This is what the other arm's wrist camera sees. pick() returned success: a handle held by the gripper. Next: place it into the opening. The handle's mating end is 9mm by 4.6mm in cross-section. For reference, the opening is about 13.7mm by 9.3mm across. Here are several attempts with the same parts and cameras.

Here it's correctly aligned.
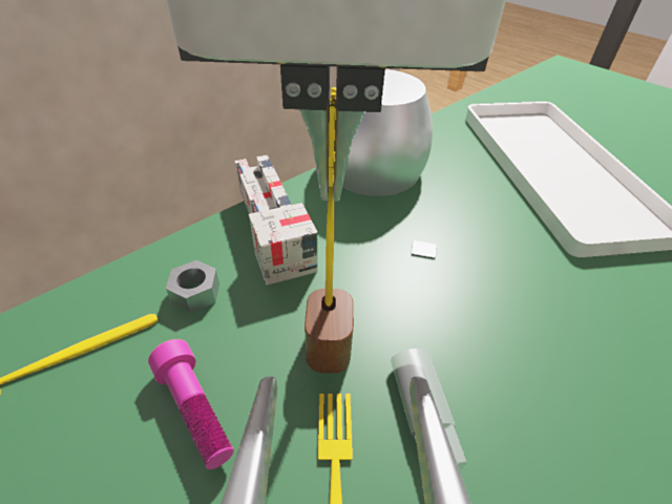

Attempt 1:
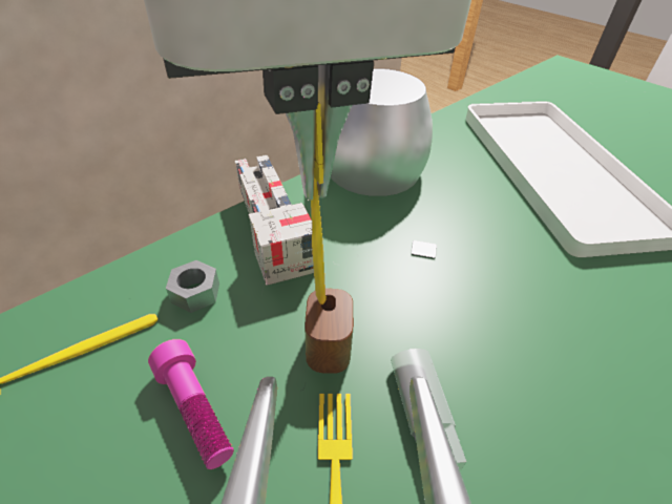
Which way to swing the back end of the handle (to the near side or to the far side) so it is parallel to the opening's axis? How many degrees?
0 degrees

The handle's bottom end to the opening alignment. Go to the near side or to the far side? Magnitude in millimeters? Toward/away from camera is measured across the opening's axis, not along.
Near side, 1.3 mm

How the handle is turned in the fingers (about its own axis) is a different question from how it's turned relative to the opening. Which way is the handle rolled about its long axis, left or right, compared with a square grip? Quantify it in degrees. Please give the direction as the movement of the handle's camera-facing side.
Right, 6 degrees

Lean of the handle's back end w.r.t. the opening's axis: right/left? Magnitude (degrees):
Left, 2 degrees

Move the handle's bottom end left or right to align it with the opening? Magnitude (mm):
Right, 5.0 mm

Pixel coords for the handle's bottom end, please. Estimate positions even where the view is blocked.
(320,300)

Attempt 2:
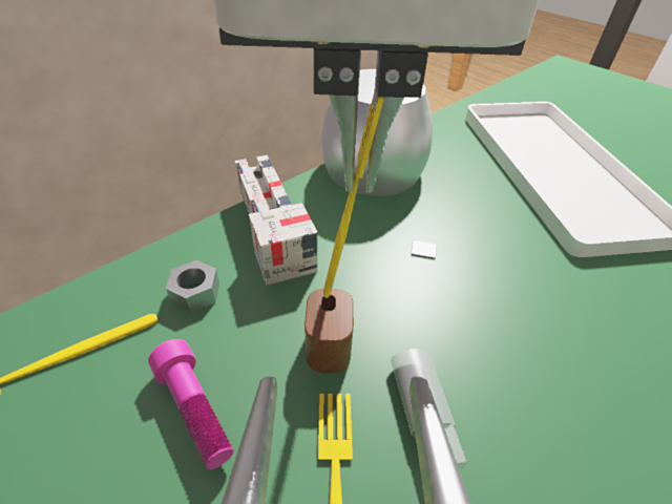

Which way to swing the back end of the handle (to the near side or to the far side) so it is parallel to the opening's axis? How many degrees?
0 degrees

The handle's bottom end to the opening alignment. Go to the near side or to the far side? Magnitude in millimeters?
Near side, 2.9 mm

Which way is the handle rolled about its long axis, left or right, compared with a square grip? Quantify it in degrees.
0 degrees

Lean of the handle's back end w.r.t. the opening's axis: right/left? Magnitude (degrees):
Right, 9 degrees

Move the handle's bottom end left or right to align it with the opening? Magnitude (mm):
Right, 1.7 mm

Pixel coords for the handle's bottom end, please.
(326,294)

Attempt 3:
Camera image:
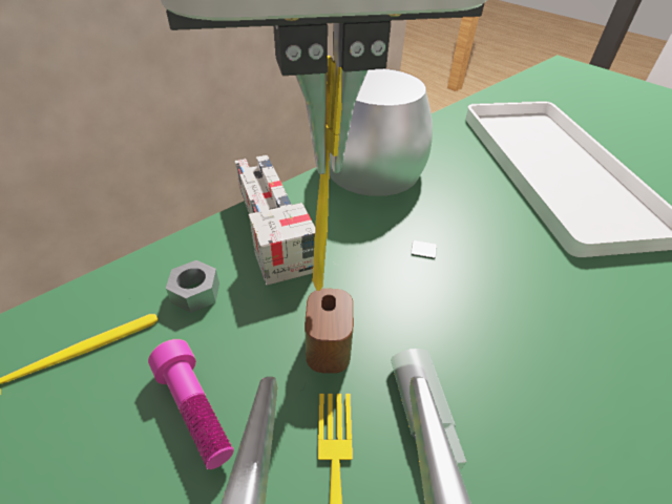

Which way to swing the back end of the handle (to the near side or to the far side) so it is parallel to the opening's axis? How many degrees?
Near side, 2 degrees

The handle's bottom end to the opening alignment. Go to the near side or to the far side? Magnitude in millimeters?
Near side, 0.6 mm

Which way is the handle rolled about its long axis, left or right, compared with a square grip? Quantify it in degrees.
Right, 13 degrees

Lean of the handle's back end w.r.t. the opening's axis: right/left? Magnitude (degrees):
Right, 3 degrees

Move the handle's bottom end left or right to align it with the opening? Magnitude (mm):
Right, 7.0 mm

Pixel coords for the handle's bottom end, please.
(317,287)

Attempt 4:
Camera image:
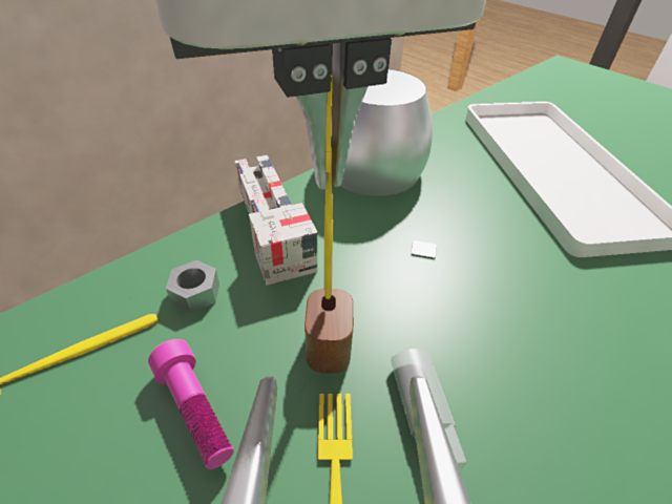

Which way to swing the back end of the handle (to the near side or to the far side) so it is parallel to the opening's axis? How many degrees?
0 degrees

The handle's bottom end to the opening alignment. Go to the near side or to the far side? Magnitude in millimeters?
Far side, 1.1 mm

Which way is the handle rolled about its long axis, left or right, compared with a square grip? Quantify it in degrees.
Left, 22 degrees

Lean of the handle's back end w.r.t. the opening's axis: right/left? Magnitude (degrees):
0 degrees

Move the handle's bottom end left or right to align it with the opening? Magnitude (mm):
Right, 0.5 mm

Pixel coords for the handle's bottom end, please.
(328,295)

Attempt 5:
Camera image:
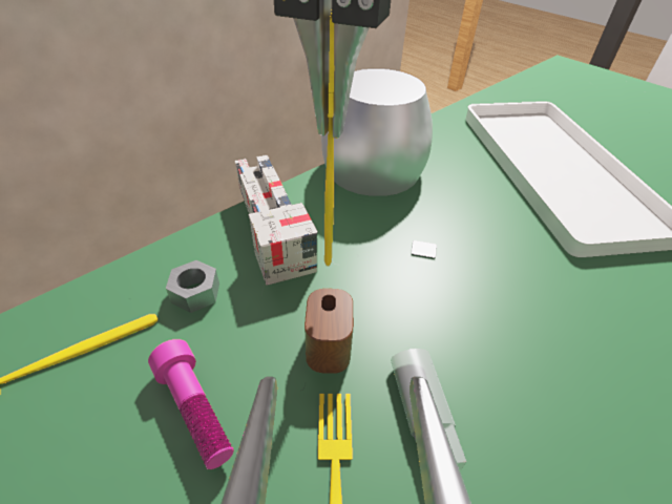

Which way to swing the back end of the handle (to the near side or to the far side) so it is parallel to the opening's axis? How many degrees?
Near side, 2 degrees

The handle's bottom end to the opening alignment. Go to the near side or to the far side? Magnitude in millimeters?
Near side, 7.3 mm

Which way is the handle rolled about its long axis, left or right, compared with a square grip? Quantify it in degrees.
Right, 18 degrees

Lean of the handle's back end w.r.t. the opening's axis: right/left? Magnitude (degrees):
0 degrees

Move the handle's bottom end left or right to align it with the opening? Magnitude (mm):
Right, 0.9 mm

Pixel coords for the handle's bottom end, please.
(328,263)

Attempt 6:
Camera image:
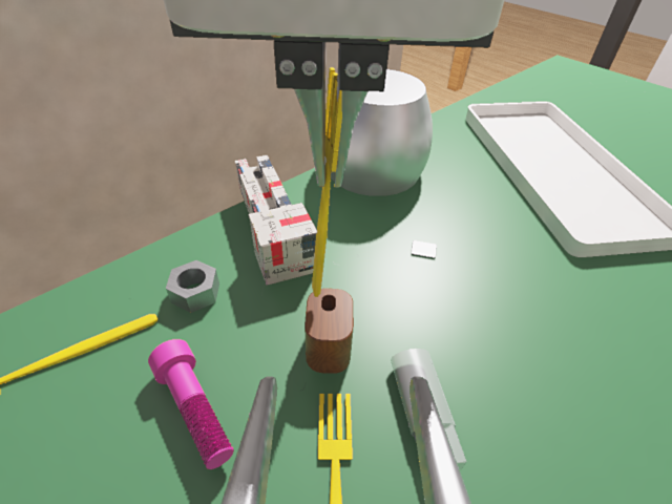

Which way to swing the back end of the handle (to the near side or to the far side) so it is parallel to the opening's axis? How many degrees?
0 degrees

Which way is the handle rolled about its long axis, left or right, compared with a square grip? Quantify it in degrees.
Right, 16 degrees

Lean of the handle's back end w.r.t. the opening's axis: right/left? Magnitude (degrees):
Right, 4 degrees

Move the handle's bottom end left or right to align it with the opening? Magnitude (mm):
Right, 8.0 mm

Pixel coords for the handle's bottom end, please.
(315,293)

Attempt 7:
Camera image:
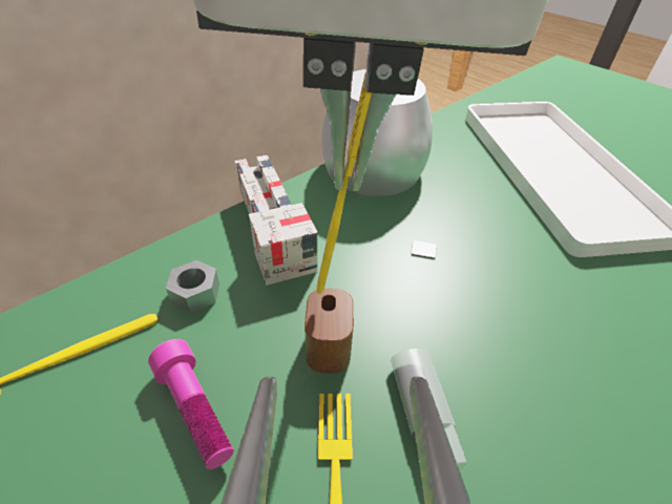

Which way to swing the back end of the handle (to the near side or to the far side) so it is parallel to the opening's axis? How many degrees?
Far side, 4 degrees

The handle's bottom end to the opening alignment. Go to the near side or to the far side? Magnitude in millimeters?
Near side, 0.1 mm

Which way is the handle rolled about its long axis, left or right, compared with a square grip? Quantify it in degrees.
0 degrees

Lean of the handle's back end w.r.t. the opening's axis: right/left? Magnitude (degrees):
Right, 8 degrees

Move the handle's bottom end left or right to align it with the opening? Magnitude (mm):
Right, 5.8 mm

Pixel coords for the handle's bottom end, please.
(319,290)
